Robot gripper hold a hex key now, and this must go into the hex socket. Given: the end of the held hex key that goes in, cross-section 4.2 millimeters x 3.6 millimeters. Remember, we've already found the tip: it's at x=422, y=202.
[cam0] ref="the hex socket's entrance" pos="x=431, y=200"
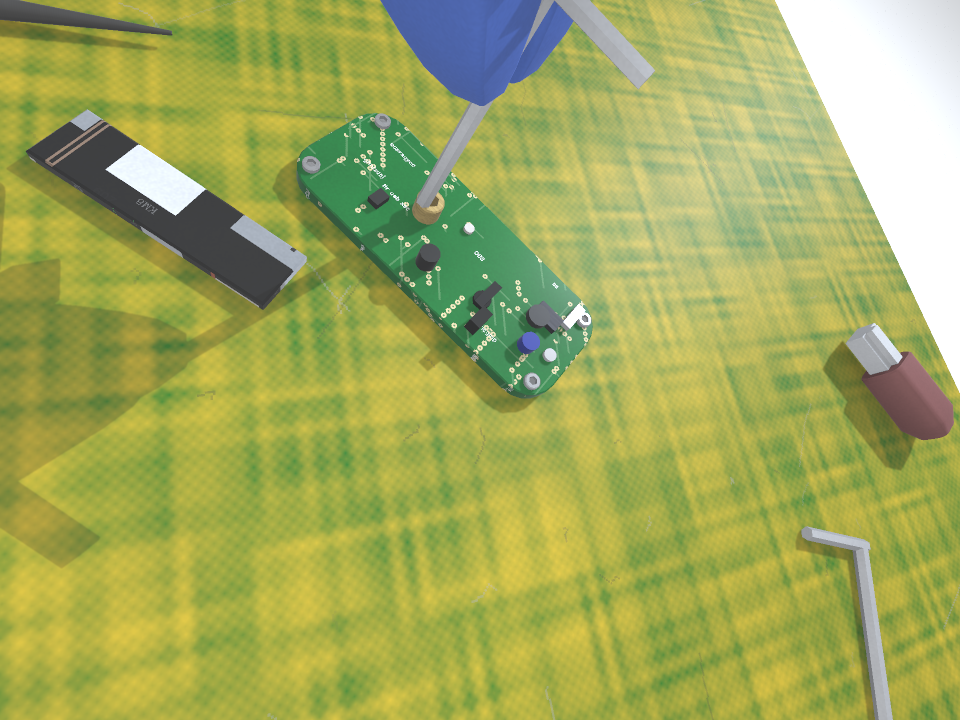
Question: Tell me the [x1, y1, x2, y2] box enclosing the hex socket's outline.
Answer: [423, 193, 438, 206]

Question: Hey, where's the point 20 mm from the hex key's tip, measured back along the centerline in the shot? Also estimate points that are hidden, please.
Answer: x=450, y=154

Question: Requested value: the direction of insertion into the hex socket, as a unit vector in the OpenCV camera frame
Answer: [-0.35, 0.33, 0.88]

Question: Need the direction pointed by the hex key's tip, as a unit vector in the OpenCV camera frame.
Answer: [-0.43, 0.33, 0.84]

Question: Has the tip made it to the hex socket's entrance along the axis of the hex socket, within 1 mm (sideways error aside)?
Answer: Yes

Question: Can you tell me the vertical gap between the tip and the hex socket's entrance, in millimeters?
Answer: 0.3

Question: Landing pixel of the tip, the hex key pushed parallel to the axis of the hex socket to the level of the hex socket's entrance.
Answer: x=422, y=202

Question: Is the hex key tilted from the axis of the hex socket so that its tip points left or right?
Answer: Left

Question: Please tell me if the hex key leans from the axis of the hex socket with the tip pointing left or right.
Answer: Left

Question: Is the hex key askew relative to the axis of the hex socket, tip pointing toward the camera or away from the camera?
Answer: Toward

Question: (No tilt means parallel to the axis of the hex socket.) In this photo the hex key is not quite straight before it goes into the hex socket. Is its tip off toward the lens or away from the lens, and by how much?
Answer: Toward the lens, 3°

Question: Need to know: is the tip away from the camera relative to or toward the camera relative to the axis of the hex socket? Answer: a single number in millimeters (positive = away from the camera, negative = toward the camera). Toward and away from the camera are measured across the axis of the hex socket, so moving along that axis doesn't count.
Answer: -2.2

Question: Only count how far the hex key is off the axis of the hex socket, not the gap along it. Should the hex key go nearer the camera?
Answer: No
